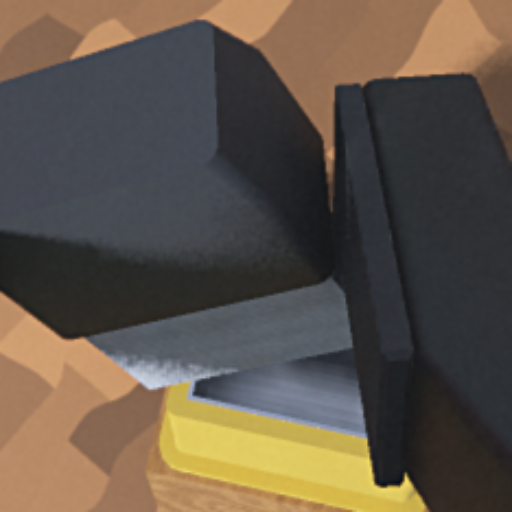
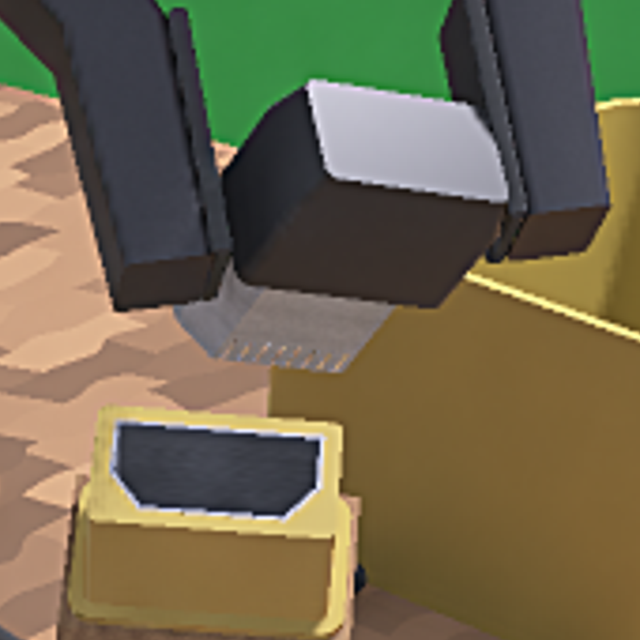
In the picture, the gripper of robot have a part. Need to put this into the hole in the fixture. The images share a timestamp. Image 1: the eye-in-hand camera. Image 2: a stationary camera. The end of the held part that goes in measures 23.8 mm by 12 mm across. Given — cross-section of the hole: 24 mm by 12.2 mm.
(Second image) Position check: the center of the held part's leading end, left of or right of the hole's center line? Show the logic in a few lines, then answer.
Leading end at x=266, y=323, hole at x=216, y=471
Gap along the axis ≈ 24.3 mm
Pushed straight in, it lands at x=257, y=454
Its miss has a component of 40.4 px right
Scale that way ≈ 8.48 px/mm
Offset = 40.4 / 8.48 = 4.8 mm
Final answer: right
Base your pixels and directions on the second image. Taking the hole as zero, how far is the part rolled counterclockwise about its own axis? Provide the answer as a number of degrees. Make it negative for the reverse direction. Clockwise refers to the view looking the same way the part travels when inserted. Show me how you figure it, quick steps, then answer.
Across its leading end, its midline runs from x=172, y=312 to x=357, y=334
Matched to the hole, that would run from x=171, y=289 to x=359, y=357
So it's rolled about 16° counterclockwise
Final answer: 16
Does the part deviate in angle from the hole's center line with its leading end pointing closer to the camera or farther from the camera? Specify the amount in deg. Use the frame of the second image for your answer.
1° farther
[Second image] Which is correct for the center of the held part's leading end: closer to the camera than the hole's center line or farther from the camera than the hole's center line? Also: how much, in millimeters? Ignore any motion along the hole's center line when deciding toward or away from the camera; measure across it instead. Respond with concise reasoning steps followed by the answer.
The second image: leading end at x=266, y=323, hole at x=216, y=471
The first image: leading end at x=260, y=309, hole at x=307, y=367
Let g be the gap along the axis, d the offset away from the second image's camera, and s the offset to the right in the second image
s ≈ 4.8 mm
In the second image it looks 17.1 mm out along the axis: 0.61 g + 0.79 d - 0.01 s = 17.1
In the first image it looks 4.9 mm out along the axis: 0.3 g - 0.95 d + 0.07 s = 4.9
Solving: g = 24.4 mm, d = 2.9 mm
Final answer: 2.9 mm farther
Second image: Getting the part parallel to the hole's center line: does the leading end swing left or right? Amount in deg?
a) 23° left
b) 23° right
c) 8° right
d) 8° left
b
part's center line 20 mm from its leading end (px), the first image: x=169, y=215
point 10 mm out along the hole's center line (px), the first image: x=310, y=338
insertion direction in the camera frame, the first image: [0.08, 0.46, 0.89]
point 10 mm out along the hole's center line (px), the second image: x=219, y=418
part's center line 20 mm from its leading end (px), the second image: x=345, y=223
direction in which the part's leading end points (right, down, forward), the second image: [-0.51, 0.53, 0.67]
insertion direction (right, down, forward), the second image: [-0.13, 0.61, 0.78]
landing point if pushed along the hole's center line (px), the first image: x=261, y=383
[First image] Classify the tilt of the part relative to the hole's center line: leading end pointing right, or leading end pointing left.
right
